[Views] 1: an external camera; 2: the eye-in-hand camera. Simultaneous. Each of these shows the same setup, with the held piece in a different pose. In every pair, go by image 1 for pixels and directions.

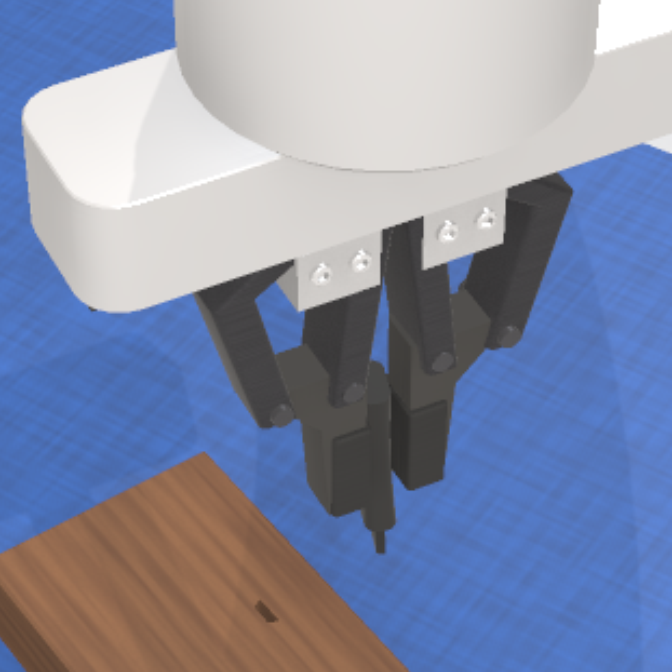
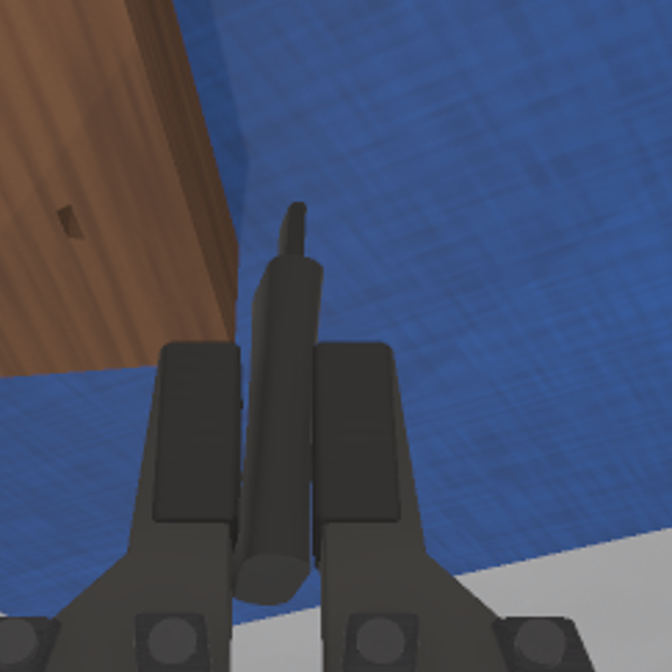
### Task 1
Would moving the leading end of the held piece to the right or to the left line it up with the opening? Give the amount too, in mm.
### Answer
23.9 mm left
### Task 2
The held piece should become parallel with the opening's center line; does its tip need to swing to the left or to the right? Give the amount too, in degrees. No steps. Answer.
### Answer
1.9° left
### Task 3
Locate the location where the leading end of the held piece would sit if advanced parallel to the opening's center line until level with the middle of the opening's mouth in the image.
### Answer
x=378, y=551

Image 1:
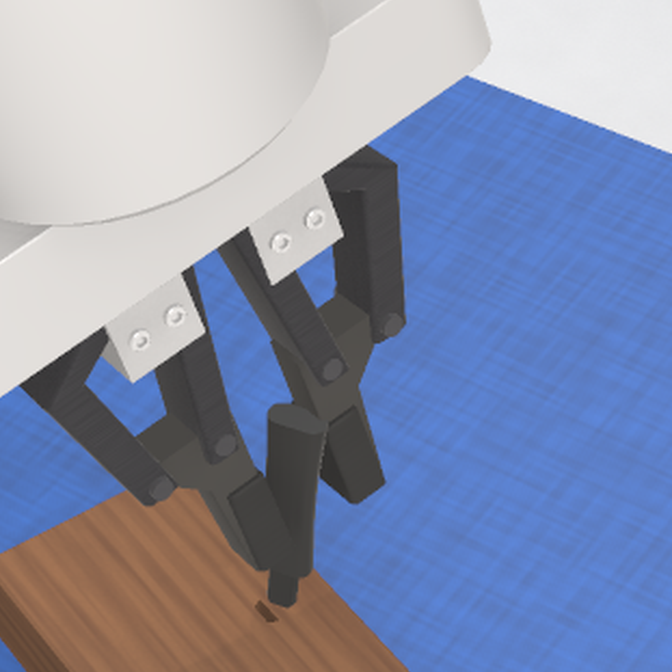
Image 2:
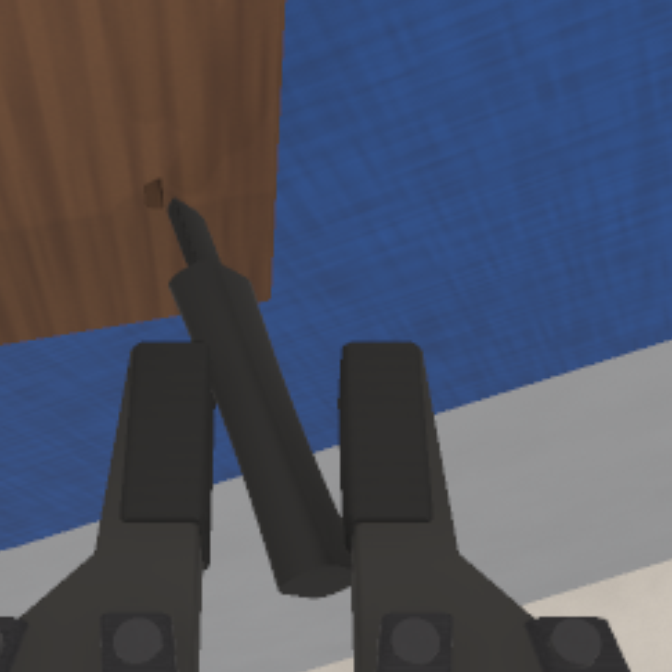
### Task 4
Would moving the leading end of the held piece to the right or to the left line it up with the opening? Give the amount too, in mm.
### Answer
3.1 mm left
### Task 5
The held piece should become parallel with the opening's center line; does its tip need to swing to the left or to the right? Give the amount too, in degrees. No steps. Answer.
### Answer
5.5° right
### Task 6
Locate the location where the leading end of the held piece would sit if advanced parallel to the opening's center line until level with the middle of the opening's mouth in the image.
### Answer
x=280, y=608

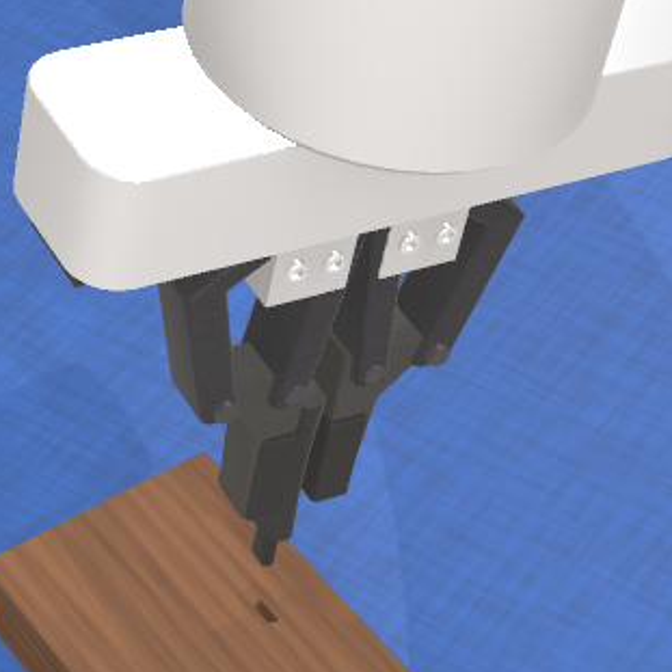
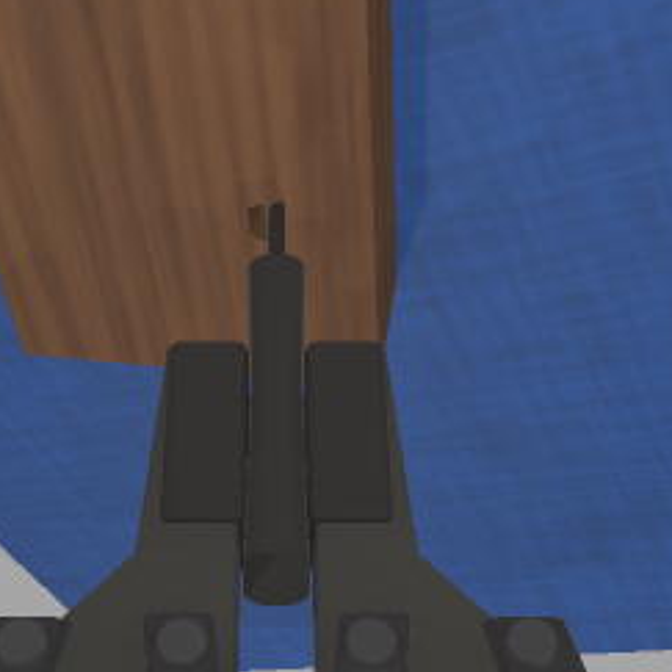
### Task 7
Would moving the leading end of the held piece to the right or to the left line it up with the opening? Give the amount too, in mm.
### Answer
0.6 mm right
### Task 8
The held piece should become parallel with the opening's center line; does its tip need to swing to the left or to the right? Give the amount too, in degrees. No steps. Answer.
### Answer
10.9° right
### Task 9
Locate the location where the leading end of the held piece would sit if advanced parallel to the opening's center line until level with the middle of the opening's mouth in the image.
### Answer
x=261, y=578

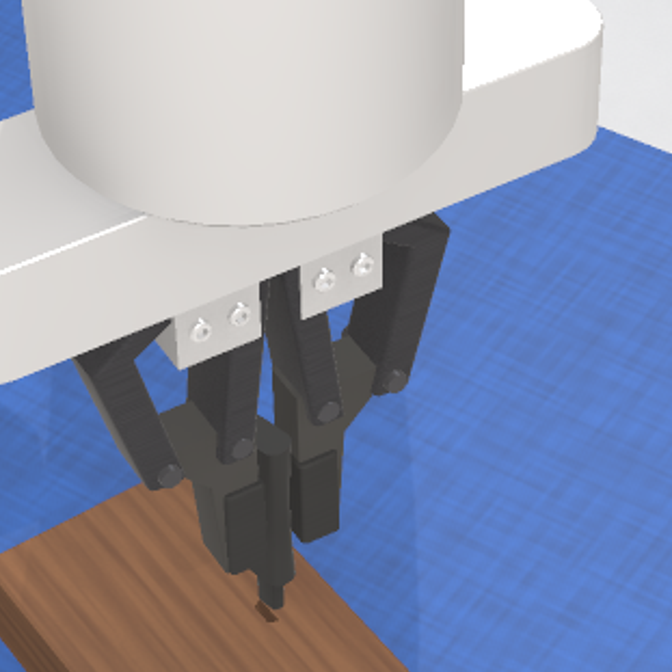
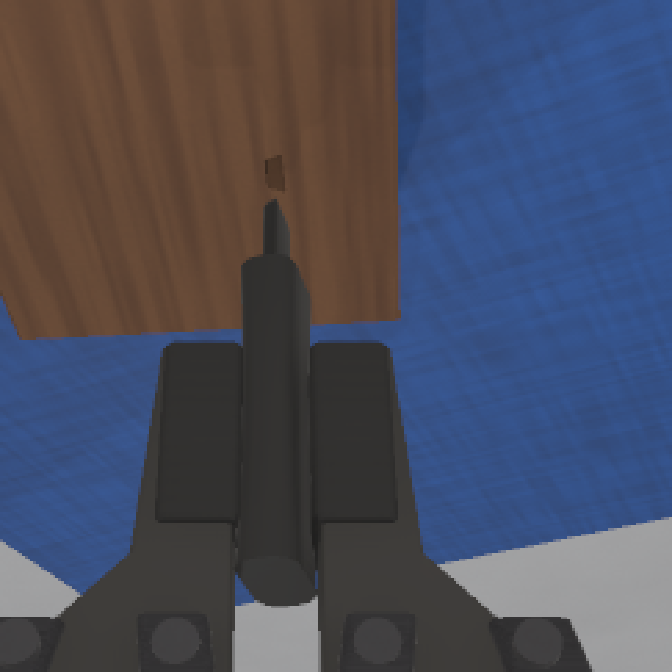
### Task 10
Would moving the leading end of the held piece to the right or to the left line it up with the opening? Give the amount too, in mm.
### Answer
1.0 mm left
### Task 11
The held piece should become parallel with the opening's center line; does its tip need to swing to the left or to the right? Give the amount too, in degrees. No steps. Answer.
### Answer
0.0°
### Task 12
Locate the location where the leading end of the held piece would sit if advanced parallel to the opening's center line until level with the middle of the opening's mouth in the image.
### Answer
x=270, y=618

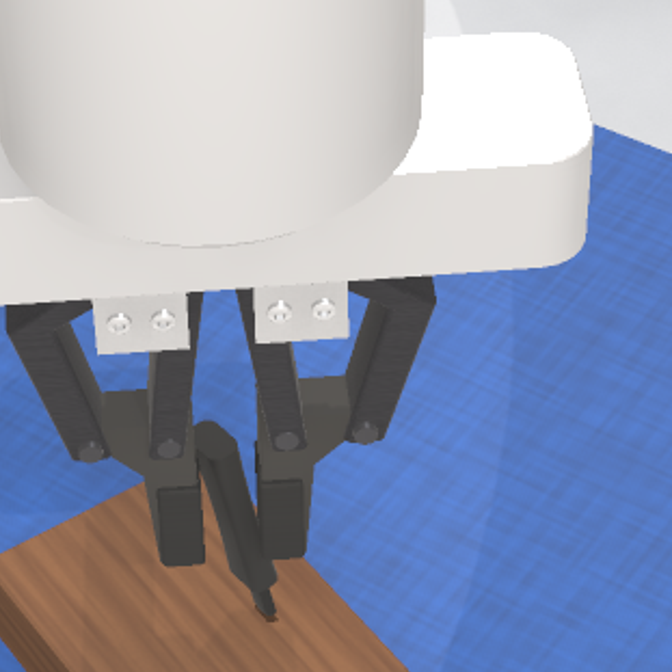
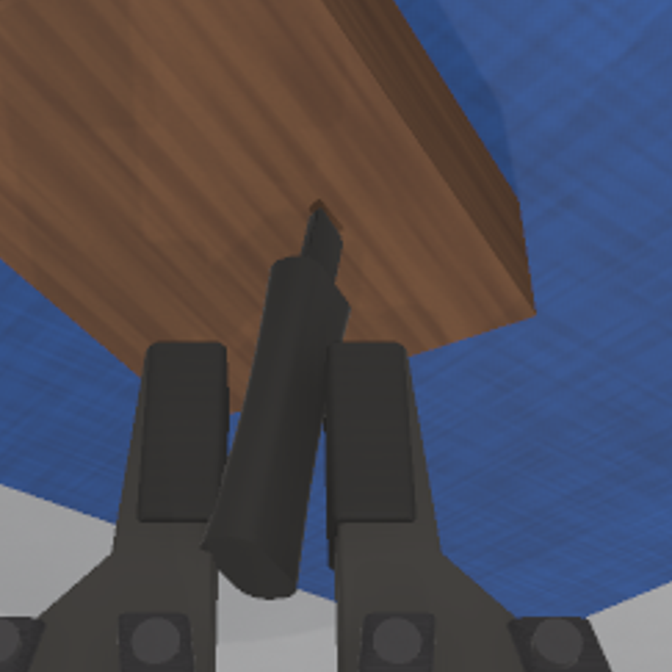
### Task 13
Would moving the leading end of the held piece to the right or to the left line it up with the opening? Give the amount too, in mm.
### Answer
0.0 mm
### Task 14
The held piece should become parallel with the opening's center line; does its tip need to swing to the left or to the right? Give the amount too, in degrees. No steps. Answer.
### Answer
10.5° left
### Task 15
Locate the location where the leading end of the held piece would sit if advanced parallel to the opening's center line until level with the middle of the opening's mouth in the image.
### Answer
x=265, y=612

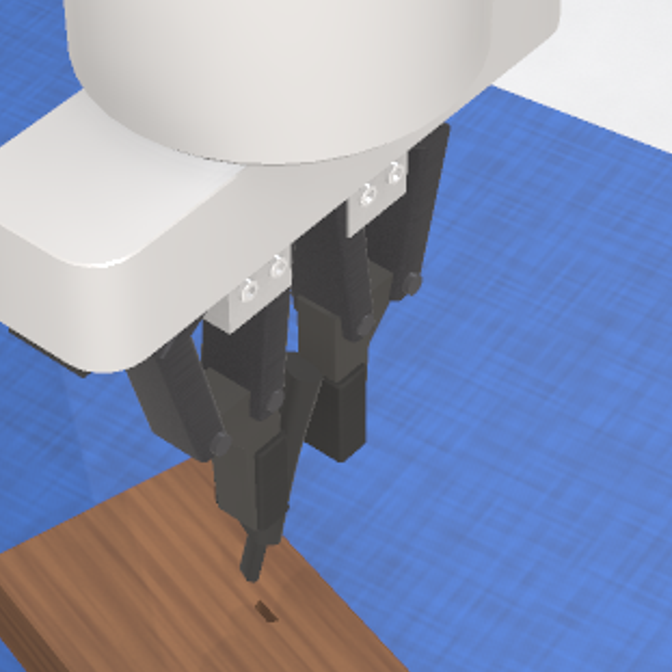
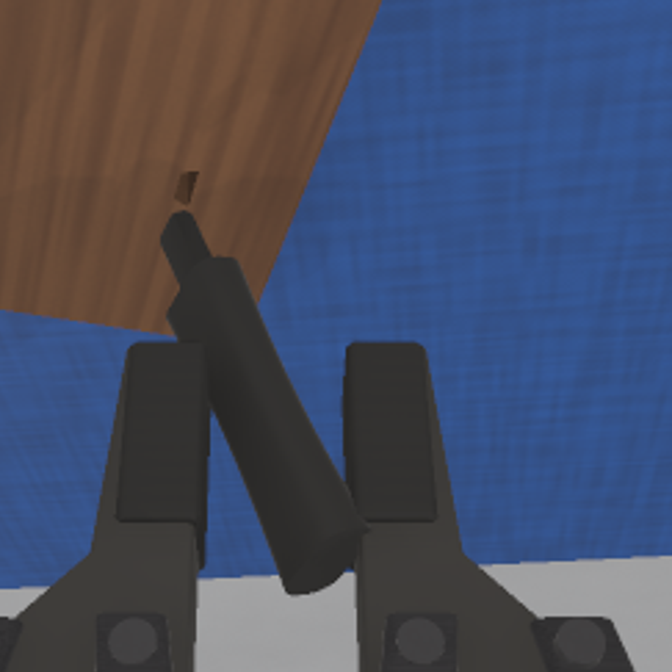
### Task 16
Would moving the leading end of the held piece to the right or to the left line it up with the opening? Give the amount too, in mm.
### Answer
3.4 mm right
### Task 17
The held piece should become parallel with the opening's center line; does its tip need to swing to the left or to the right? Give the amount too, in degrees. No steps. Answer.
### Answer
14.3° right
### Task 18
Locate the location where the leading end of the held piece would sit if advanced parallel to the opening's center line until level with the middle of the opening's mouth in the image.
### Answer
x=248, y=606
